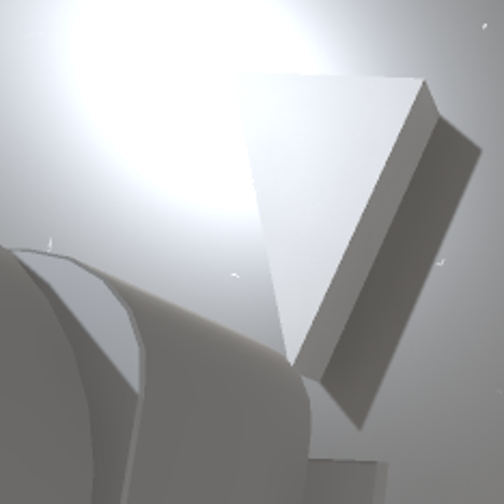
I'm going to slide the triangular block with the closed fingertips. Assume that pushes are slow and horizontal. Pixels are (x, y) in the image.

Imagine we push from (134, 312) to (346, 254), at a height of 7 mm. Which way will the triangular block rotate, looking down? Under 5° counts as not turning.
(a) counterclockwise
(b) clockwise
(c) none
a

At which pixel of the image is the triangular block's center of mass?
(329, 183)

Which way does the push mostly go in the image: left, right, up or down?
right
